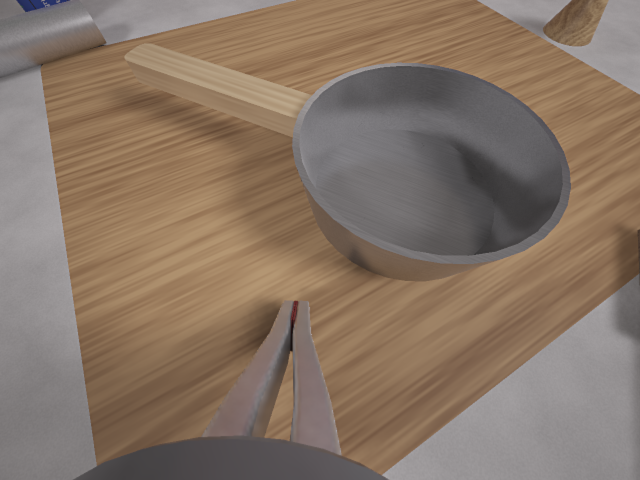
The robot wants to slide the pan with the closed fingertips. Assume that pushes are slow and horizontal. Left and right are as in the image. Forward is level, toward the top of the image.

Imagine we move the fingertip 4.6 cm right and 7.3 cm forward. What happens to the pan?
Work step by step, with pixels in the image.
The push goes from (295, 315) to (377, 193).
In the image, it goes mostly up.
The center of mass is at (392, 171). Projected to the push's height, it's at (389, 179).
The push's line passes through the center of mass.
Pushing up, through the center of mass, slides it with almost no turn.
Answer: It slides along with almost no turn.
